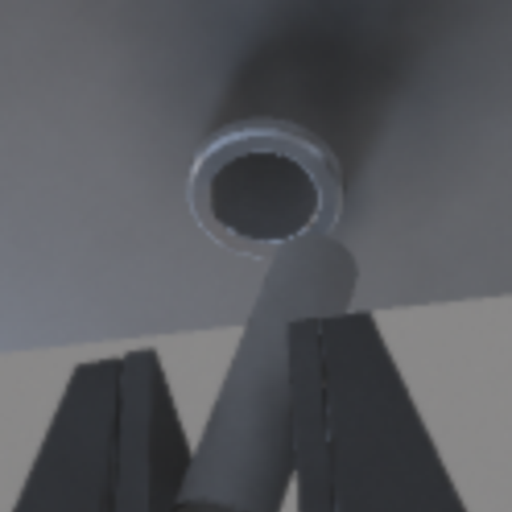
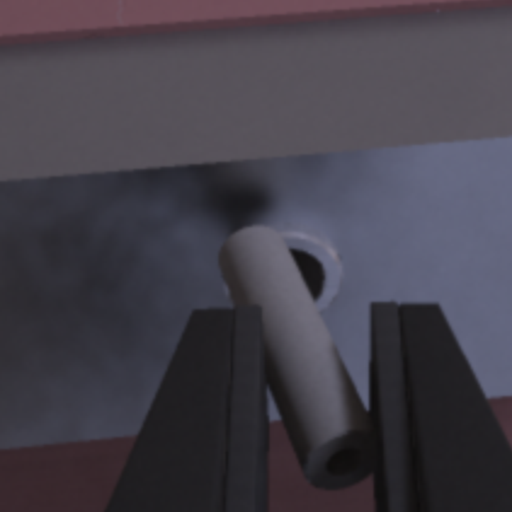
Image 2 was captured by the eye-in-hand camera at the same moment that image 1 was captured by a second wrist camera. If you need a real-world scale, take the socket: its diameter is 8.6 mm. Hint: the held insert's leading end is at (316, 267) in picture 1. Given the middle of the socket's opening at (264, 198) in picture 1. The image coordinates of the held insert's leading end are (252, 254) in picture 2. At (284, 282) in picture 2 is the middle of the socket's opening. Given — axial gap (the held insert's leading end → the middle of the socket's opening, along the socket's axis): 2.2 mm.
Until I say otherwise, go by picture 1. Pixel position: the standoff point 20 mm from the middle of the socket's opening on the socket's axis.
(240, 364)
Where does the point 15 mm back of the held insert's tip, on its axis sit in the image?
(269, 392)
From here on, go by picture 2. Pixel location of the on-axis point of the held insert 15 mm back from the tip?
(295, 351)
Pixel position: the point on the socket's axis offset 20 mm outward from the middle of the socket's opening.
(307, 416)
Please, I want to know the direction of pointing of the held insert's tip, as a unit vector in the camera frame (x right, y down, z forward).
[-0.30, -0.63, 0.71]
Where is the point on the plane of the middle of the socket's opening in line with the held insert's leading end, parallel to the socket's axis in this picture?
(250, 241)
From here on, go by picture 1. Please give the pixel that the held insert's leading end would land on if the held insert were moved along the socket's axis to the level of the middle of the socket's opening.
(317, 250)
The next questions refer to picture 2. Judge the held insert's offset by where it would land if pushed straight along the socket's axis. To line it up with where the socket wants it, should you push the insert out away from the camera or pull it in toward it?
Push out
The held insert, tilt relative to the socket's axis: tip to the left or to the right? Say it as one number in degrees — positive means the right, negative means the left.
-10
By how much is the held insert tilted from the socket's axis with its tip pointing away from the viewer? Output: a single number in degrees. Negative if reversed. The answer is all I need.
-1
